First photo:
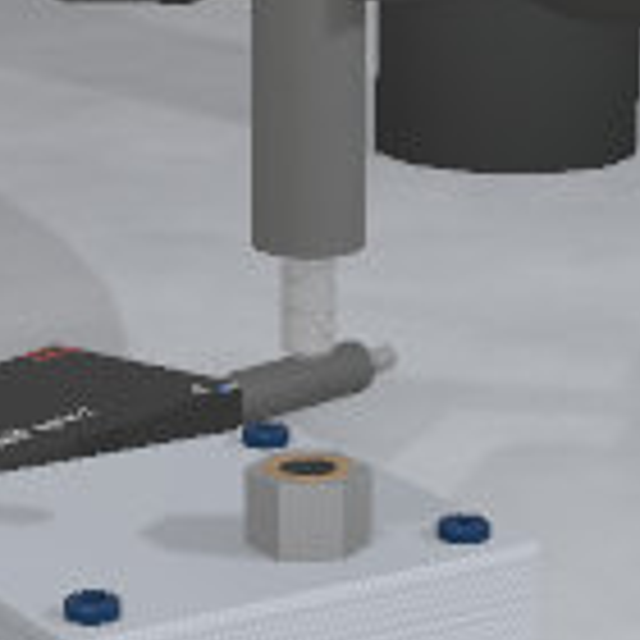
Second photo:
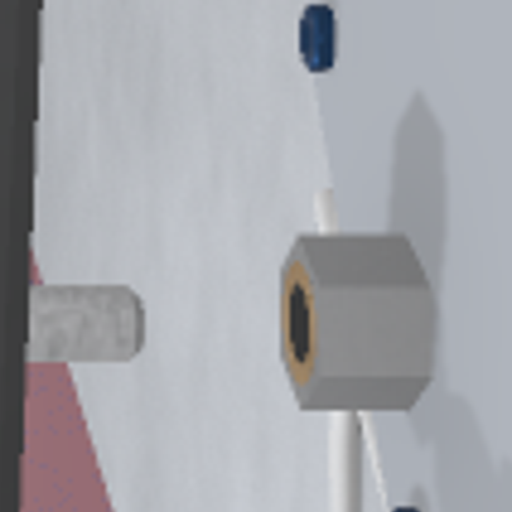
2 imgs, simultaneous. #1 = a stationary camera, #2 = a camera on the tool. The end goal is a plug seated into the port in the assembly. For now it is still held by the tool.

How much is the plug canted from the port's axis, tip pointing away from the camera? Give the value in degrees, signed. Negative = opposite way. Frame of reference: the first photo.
0.0
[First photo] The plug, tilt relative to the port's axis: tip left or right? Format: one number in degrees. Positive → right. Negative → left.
0.0
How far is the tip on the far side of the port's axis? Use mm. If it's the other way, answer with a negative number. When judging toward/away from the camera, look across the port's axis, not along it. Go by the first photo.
-0.1
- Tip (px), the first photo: (308, 354)
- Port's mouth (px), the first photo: (307, 467)
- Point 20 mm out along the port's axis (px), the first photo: (308, 273)
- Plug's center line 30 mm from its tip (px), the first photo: (308, 49)
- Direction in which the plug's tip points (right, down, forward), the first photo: [-0.02, 0.93, 0.36]
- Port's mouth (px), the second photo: (299, 323)
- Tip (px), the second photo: (140, 323)
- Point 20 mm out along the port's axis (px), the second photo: (29, 323)
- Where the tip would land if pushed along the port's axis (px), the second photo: (299, 323)
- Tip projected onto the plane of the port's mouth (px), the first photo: (308, 467)
